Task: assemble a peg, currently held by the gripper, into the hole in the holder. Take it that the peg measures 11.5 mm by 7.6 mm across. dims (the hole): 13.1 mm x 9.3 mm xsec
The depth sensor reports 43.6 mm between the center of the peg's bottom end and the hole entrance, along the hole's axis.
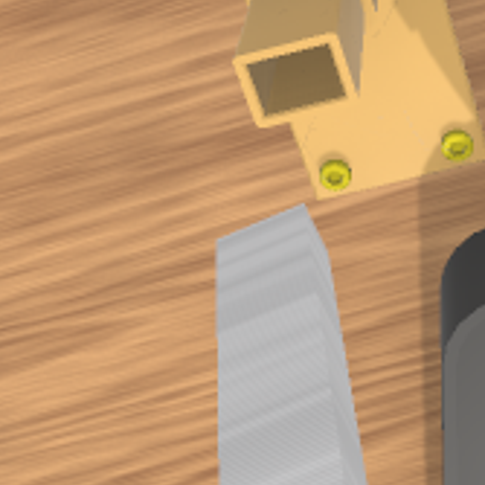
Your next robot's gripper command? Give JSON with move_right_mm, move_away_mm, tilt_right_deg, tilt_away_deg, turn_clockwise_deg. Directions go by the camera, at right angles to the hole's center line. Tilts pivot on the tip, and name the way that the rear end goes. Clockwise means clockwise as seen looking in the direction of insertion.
{"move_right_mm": -0.8, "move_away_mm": -0.7, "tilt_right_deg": -8, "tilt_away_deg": 4, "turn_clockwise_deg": 5}
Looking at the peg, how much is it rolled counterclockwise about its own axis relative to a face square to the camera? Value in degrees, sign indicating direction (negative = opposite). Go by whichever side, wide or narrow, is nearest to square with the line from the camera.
19
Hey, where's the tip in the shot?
(272, 246)
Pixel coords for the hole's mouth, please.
(296, 81)
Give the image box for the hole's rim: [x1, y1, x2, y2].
[245, 44, 345, 117]
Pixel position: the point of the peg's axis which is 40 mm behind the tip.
(293, 469)
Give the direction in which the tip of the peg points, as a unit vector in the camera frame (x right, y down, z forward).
[-0.14, -0.37, 0.92]
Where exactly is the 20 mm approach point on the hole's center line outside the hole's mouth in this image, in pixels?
(284, 145)
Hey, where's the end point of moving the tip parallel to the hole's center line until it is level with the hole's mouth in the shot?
(300, 86)
